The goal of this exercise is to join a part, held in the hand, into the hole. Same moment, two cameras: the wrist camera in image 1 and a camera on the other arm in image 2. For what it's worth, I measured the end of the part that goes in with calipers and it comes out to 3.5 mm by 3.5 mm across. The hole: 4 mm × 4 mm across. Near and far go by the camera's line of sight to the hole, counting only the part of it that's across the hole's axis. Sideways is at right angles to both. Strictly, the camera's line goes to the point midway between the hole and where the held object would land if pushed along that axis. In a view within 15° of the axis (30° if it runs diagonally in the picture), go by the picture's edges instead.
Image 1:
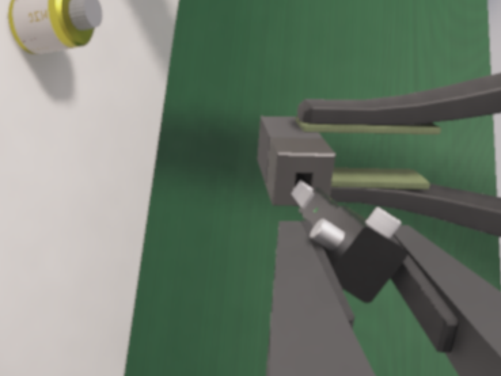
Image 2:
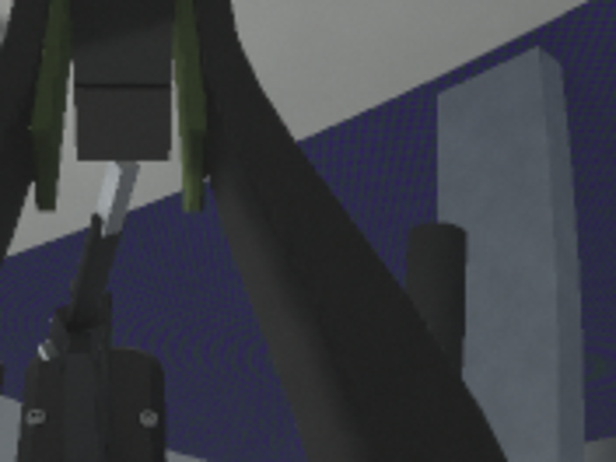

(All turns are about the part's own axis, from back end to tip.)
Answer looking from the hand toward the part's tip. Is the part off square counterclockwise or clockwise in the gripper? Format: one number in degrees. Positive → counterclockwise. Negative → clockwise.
-31
